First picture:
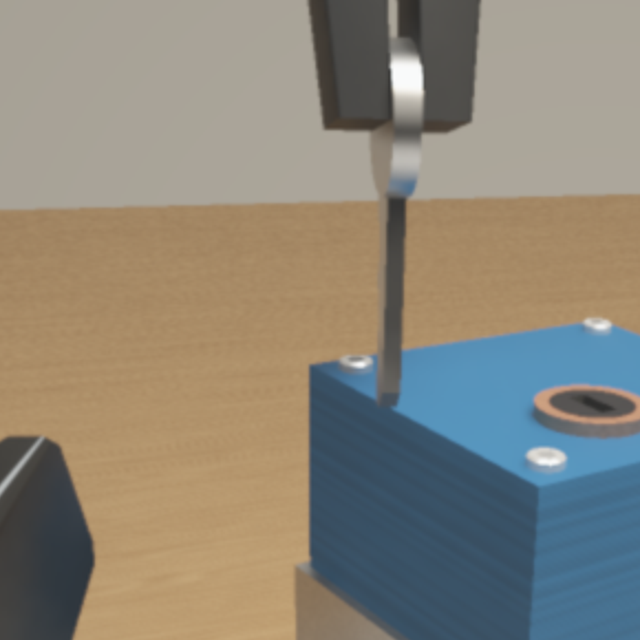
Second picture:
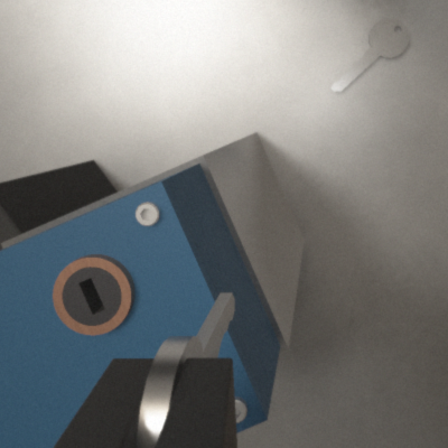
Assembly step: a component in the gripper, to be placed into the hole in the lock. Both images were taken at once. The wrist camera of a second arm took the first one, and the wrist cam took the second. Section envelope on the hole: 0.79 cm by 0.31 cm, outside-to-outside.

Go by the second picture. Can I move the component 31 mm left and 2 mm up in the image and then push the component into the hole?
Not yet. Turn the component 23 degrees counterclockwise, as seen from its rear end. Then make that move, and guide it straight in.
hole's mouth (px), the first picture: (592,403)
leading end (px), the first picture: (386,404)
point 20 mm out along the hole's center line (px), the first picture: (602,273)
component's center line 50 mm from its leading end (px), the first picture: (396,45)
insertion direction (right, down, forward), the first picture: [-0.07, 0.93, 0.36]
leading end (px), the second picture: (229,304)
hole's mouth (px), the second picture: (92,296)
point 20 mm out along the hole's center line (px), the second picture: (43,336)
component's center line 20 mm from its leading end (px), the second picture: (208,347)
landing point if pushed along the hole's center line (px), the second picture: (229,304)
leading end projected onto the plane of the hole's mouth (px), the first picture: (386,405)
